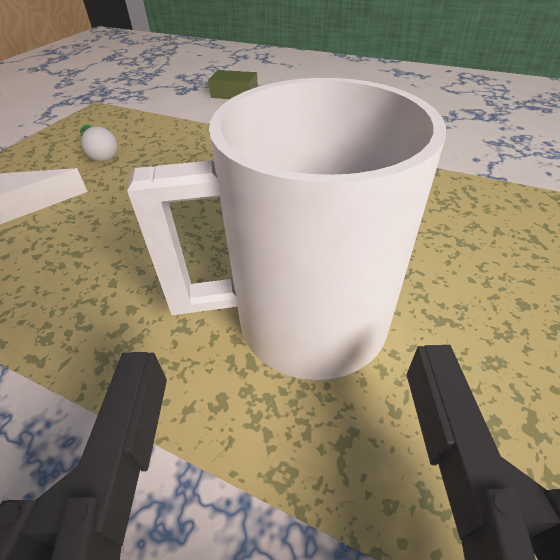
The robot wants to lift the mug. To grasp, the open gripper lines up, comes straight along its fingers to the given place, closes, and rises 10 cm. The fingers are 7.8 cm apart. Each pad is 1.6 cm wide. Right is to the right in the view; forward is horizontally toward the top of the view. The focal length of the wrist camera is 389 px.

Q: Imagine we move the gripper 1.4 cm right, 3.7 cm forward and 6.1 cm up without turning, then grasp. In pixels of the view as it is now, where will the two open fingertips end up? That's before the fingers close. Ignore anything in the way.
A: (187, 122) and (482, 114)

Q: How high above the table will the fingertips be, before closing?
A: 10.2 cm

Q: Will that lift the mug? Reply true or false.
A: false
